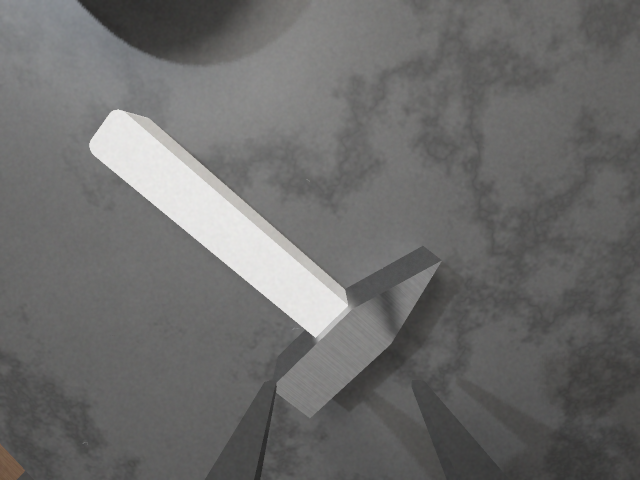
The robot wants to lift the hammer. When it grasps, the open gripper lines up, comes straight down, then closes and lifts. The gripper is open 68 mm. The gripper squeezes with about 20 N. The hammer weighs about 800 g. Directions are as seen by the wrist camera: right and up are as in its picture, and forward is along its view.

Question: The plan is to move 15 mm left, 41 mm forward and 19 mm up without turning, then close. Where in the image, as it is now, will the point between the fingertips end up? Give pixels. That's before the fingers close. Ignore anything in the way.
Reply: [314, 323]

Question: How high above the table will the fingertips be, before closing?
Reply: 10 mm

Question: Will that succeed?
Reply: No

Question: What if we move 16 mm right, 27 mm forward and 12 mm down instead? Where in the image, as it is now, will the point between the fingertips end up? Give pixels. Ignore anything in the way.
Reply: [368, 381]

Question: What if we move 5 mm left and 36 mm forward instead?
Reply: [330, 356]
